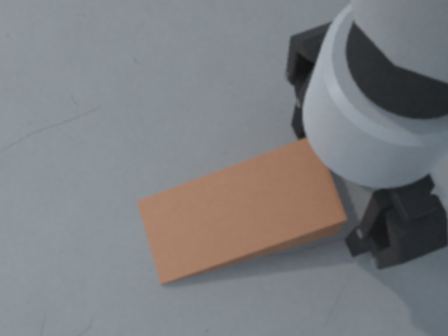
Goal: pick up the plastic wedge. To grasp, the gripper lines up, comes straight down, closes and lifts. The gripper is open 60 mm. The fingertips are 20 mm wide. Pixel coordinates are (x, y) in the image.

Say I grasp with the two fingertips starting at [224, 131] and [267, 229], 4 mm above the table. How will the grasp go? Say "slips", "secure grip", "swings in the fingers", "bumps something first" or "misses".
bumps something first
